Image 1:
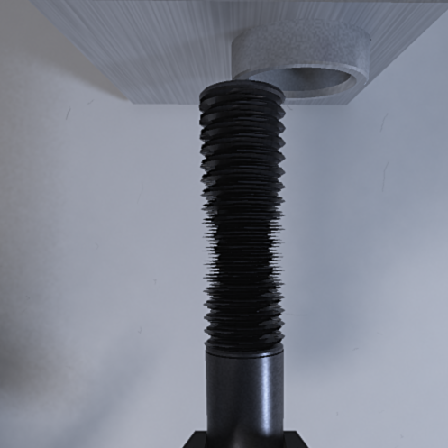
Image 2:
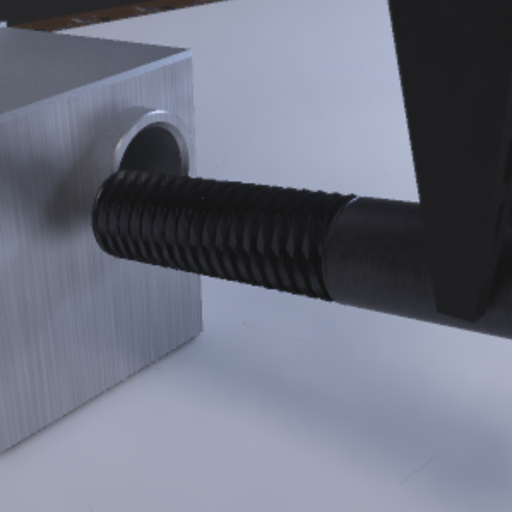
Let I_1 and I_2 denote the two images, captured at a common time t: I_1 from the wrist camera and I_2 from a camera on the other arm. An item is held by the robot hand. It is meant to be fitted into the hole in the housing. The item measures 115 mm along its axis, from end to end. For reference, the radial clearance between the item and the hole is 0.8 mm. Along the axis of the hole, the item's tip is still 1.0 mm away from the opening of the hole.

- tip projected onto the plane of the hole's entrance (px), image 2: [117, 212]
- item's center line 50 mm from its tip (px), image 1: [244, 314]
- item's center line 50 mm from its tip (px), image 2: [316, 244]
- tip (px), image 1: [241, 95]
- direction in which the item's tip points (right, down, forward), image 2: [-0.67, -0.19, 0.72]
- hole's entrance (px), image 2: [154, 175]

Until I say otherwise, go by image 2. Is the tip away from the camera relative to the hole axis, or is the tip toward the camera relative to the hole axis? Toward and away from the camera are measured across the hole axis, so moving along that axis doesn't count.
toward

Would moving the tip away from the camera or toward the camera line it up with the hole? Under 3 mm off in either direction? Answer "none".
away
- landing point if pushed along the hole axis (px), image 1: [241, 90]
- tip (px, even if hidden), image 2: [121, 213]

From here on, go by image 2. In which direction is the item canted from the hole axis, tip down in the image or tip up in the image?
down

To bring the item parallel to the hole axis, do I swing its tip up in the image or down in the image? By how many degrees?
up, 5°
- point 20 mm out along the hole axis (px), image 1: [296, 182]

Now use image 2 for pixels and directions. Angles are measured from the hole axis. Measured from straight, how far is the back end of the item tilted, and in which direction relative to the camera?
2°, toward the camera

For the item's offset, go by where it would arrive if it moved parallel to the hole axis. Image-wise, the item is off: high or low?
Low
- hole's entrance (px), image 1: [298, 84]
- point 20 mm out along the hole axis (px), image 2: [224, 192]

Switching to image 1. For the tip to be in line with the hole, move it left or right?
right

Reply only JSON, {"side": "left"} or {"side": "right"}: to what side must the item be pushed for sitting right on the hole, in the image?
{"side": "right"}

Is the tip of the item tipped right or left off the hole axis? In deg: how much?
left, 1°
